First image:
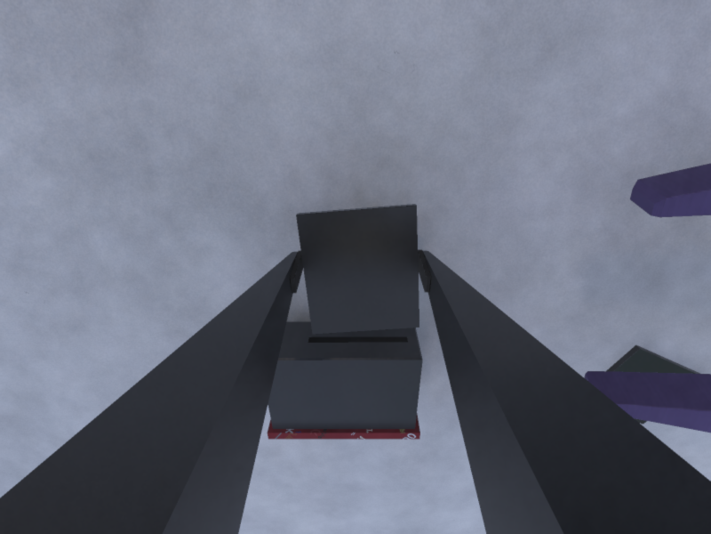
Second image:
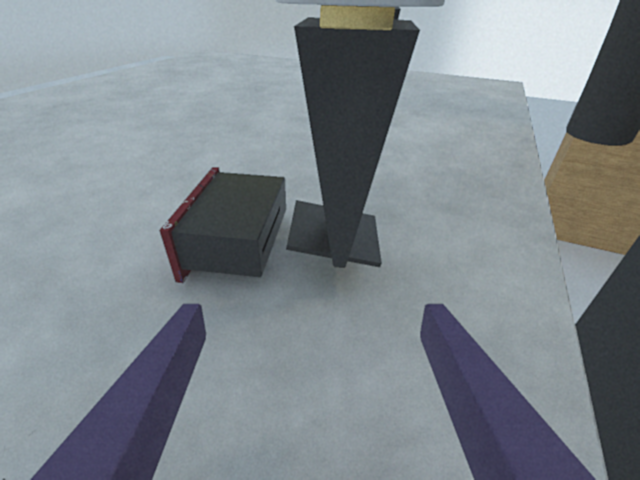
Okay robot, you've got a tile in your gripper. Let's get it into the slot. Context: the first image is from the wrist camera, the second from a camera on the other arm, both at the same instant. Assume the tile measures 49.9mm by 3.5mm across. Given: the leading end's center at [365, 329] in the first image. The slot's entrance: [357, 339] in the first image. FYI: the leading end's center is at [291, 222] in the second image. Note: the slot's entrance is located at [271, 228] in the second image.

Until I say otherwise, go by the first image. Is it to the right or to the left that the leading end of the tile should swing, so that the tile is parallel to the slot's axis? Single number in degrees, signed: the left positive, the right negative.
4.1
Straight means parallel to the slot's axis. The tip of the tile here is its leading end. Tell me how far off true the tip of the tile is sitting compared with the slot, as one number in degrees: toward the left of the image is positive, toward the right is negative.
-4.1°
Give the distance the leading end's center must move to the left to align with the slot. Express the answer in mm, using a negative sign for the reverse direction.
4
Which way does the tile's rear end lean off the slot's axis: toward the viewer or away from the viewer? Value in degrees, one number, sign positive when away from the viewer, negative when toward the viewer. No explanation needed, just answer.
10.3
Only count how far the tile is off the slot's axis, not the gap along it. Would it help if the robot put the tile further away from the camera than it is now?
Yes
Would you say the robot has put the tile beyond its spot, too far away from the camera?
No
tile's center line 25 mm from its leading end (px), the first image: [361, 279]
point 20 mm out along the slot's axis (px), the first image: [357, 307]
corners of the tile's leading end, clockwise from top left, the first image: [313, 330], [418, 323], [419, 327], [312, 334]
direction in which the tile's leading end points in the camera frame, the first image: [0.08, 0.94, 0.33]
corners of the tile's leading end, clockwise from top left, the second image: [295, 199], [294, 204], [285, 249], [286, 245]
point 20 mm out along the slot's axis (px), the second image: [301, 230]
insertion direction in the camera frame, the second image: [-0.99, -0.09, 0.10]
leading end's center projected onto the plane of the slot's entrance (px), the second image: [269, 220]
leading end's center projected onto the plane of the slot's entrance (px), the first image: [365, 351]
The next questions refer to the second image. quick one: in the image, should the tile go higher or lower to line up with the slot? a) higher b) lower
b
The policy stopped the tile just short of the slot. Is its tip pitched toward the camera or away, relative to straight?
Its tip is pitched toward the camera.
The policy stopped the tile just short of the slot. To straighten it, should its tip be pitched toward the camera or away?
Its tip should be pitched away from the camera.
